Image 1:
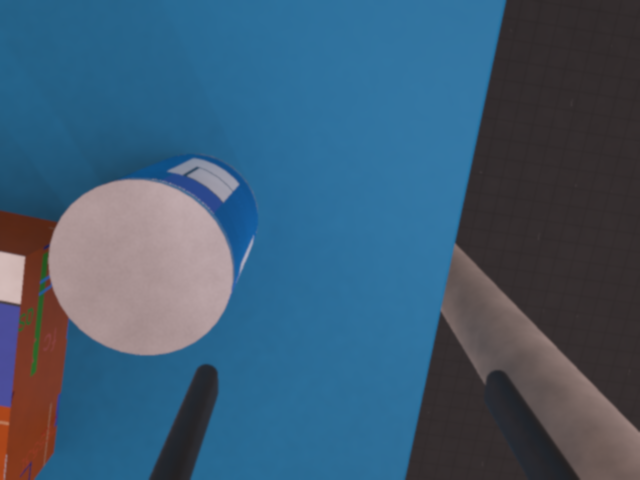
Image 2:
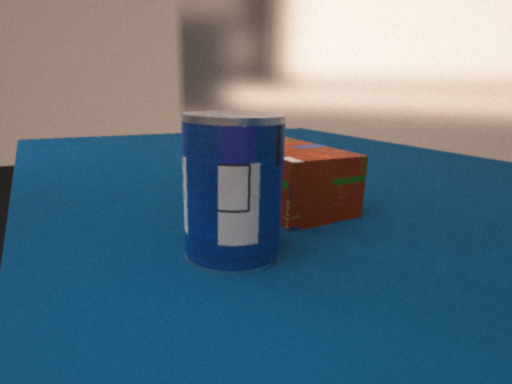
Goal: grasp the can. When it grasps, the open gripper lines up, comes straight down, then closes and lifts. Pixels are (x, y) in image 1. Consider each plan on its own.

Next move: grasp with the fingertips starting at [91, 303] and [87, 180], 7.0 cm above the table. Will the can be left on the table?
Yes.

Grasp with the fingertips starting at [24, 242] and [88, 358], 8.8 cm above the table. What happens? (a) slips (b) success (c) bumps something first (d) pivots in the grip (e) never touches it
e

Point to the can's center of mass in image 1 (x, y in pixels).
[174, 238]
